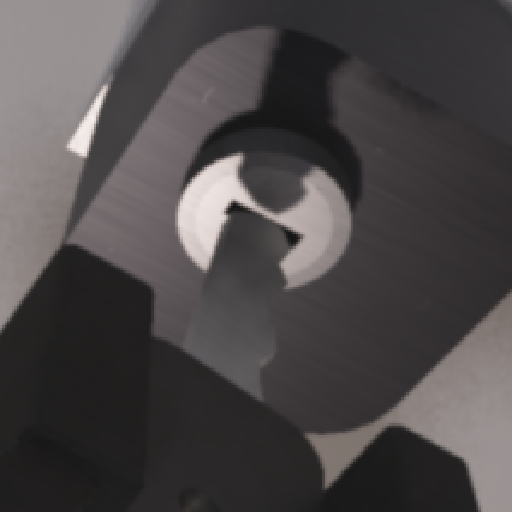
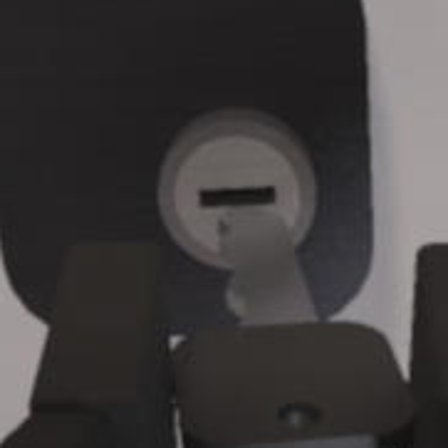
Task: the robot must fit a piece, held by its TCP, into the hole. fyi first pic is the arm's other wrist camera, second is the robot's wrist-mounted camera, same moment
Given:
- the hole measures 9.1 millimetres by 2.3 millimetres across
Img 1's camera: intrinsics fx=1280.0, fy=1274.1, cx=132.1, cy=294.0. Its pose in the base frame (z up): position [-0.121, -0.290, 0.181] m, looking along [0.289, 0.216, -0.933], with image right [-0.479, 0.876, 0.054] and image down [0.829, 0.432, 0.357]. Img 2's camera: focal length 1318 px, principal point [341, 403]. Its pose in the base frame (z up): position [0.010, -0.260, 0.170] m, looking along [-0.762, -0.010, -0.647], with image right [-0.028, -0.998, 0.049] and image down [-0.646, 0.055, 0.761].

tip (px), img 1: [265, 227]
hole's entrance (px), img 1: [263, 224]
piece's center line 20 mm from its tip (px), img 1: [238, 329]
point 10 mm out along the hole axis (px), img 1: [259, 281]
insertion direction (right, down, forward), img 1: [0.12, -0.63, 0.76]
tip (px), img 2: [241, 214]
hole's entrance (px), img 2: [237, 197]
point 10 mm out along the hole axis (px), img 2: [234, 227]
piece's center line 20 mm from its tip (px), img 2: [262, 290]
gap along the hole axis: 2.4 mm
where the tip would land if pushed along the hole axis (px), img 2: [242, 207]
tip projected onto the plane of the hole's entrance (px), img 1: [266, 214]
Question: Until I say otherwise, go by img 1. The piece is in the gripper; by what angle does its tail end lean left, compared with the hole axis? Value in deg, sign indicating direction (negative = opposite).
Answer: 5.0
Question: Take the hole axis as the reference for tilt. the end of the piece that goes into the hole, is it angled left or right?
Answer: right
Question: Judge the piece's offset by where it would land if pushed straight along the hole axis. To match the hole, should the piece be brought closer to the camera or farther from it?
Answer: Farther
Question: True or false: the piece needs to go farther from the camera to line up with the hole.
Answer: True
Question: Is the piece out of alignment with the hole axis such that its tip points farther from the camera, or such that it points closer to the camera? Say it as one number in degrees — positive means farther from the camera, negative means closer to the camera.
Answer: 7.3
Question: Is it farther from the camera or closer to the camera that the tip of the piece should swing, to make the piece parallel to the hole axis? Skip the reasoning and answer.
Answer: closer
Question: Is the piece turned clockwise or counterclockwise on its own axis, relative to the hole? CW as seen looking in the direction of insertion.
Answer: clockwise
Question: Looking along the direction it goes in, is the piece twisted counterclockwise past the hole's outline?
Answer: No.
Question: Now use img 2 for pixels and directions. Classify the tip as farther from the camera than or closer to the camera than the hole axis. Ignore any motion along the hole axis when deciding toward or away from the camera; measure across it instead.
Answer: farther
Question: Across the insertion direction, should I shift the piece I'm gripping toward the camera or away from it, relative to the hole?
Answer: I should shift it toward the camera.
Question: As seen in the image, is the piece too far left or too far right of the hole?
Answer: Too far right
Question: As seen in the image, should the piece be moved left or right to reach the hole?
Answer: Left
